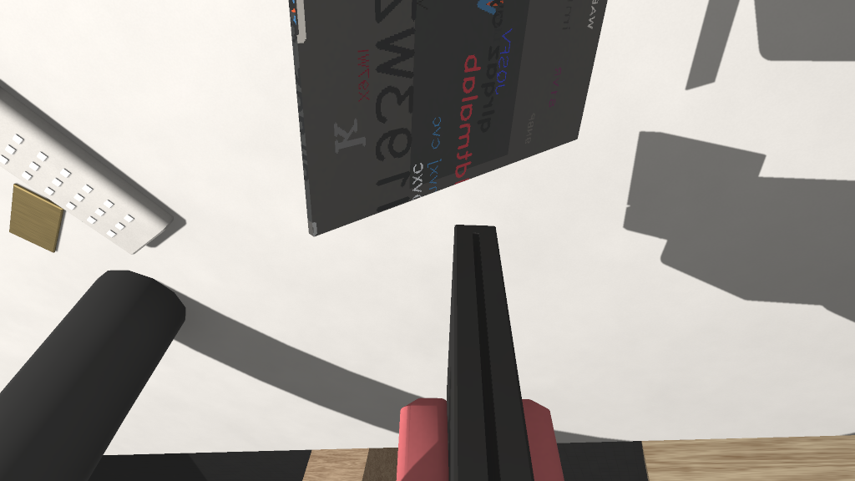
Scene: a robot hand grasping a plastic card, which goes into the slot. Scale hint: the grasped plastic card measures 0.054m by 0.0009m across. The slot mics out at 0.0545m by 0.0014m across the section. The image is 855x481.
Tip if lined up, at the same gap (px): (493, 193)
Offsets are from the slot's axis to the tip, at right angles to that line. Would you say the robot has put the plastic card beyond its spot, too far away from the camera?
Yes
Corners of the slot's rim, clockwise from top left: (472, 234), (479, 235), (501, 479), (488, 479)
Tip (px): (475, 175)
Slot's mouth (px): (482, 319)
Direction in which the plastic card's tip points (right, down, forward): [-0.05, 0.86, 0.51]
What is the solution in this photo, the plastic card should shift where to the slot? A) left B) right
B
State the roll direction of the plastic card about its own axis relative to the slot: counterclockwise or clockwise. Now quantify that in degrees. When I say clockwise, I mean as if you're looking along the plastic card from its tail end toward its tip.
Clockwise, 43 degrees
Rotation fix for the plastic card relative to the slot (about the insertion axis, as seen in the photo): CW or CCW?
CCW
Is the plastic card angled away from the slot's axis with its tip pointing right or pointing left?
Left
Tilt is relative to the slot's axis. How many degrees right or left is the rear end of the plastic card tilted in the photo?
2° right.
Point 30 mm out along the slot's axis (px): (499, 127)
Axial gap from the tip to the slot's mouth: 21.2 mm
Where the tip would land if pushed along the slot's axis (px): (467, 295)
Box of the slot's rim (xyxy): [472, 234, 501, 479]
